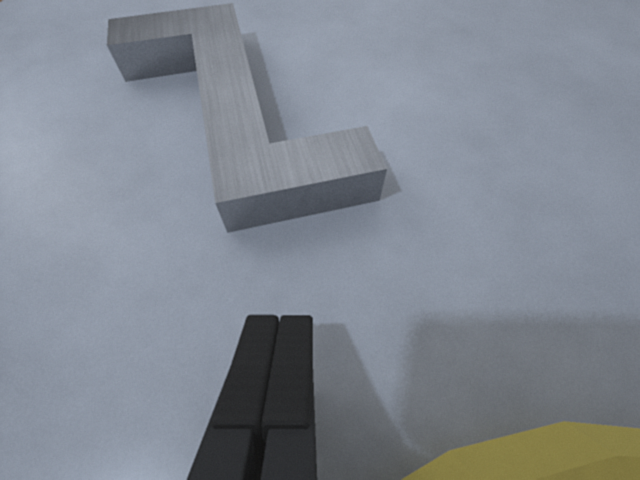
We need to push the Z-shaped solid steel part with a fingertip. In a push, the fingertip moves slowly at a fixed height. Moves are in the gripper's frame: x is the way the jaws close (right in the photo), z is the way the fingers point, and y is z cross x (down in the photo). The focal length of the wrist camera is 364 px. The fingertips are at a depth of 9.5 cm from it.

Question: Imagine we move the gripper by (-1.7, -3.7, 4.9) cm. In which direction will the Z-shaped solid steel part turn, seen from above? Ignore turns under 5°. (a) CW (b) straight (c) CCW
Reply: b

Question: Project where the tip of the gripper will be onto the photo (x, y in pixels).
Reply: (242, 165)
